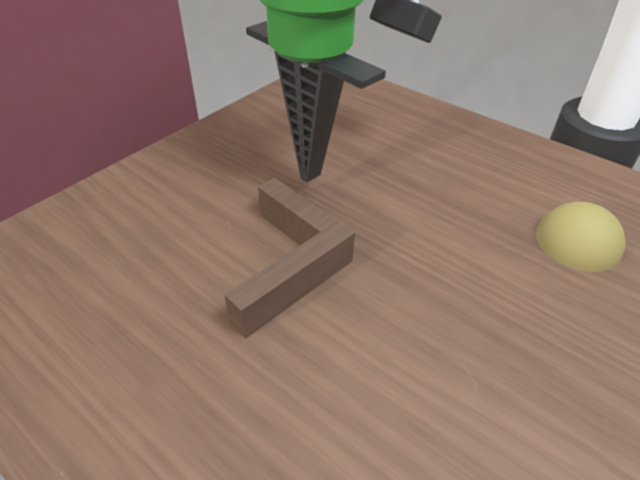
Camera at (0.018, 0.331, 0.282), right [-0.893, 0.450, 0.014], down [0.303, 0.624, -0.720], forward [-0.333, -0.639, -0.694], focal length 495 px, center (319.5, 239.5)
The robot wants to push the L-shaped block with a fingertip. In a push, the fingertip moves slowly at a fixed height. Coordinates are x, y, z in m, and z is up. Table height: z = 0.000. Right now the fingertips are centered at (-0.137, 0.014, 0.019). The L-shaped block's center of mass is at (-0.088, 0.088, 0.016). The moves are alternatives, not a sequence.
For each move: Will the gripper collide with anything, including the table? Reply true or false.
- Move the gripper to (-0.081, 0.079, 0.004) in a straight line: true
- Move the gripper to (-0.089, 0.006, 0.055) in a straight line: false
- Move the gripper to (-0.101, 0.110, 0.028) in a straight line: true
